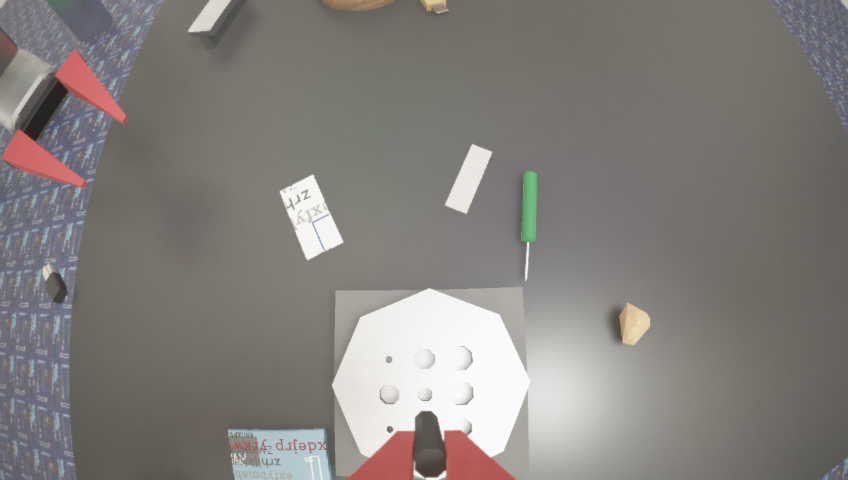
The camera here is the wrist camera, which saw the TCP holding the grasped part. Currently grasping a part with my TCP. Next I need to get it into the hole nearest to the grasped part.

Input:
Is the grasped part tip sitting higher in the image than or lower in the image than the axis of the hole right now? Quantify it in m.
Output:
lower, 0.0021 m

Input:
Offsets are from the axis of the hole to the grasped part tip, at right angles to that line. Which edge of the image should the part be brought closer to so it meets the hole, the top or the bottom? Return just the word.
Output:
top

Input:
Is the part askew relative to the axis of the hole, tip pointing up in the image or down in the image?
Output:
up

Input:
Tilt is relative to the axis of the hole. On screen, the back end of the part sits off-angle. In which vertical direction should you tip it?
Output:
Up
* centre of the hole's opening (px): [425, 394]
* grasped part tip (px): [426, 421]
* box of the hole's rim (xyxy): [418, 387, 432, 401]
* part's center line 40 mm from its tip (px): [430, 463]
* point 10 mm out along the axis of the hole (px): [425, 396]
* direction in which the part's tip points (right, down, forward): [-0.02, 0.21, 0.98]
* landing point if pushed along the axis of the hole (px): [426, 398]
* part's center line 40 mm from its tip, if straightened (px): [425, 446]
